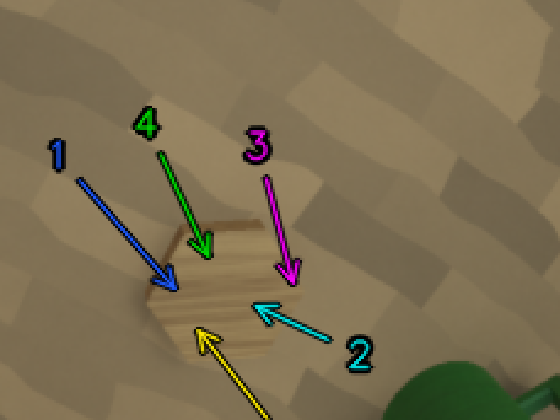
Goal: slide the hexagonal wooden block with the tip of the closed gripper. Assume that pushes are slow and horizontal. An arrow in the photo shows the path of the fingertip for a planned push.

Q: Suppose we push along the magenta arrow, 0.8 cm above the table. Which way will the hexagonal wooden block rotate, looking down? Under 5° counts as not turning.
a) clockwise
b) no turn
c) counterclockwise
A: a
